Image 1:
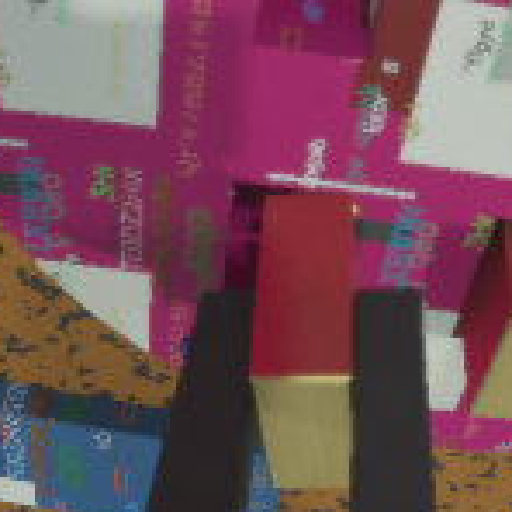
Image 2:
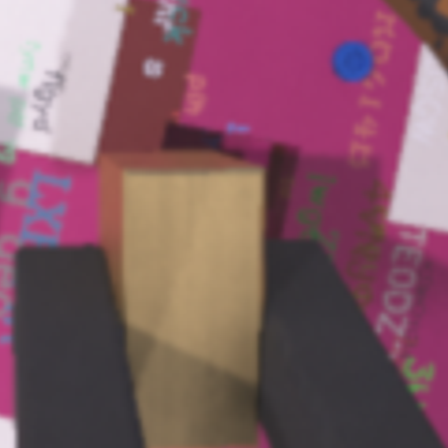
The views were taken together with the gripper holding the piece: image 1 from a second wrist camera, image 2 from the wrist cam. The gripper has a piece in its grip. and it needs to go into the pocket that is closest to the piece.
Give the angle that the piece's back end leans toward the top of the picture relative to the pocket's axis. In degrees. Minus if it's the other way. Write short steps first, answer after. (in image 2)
Leading end at (153,265)
30 mm back along its center line: (188,307)
If it were straight, that would be at (192,303)
The difference has a component of 3.0 px toward the bottom of the picture
At about 11.04 px/mm, that's 3.0 / 11.04 = 0.3 mm
Its back end leans asin(0.3 / 30) = 1° that way, so its leading end points toward the top of the picture
Final answer: -1
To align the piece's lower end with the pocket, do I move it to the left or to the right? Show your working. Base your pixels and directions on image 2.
Leading end at (153,265), pocket at (207,258)
Gap along the axis ≈ 0.3 mm
Pushed straight in, it lands at (153,265)
Its miss has a component of 53.8 px to the left
Scale that way ≈ 9.01 px/mm
Offset = 53.8 / 9.01 = 6.0 mm
Final answer: right
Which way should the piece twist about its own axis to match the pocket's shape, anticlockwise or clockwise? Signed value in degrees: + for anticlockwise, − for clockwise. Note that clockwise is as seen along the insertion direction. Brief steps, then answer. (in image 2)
Across its leading end, its midline runs from (101,266) to (205,264)
Matched to the pocket, that would run from (102,255) to (204,275)
So it's rolled about 12° anticlockwise
Final answer: -12
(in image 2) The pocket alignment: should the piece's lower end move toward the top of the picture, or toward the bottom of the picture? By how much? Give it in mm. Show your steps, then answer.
Leading end at (153,265), pocket at (207,258)
Gap along the axis ≈ 0.3 mm
Pushed straight in, it lands at (153,265)
Its miss has a component of 5.2 px toward the bottom of the picture
Scale that way ≈ 9.0 px/mm
Offset = 5.2 / 9.0 = 0.6 mm
Final answer: 0.6 mm up
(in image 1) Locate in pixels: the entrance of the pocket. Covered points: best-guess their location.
(276,255)
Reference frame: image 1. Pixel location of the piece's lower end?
(314,253)
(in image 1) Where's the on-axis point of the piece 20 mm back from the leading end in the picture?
(310,356)
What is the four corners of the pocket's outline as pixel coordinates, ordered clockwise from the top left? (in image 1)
(234,180), (340,195), (312,320), (220,309)
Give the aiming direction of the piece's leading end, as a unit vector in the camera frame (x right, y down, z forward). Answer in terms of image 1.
[-0.02, -0.72, 0.70]
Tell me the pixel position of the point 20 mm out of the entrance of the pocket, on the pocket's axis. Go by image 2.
(238,281)
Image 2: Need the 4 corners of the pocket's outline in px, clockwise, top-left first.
(166,120), (300,146), (245,393), (110,369)
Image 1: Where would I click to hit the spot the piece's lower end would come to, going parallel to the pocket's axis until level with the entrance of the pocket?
(314,252)
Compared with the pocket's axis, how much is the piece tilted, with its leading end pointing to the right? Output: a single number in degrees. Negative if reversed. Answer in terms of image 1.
-1
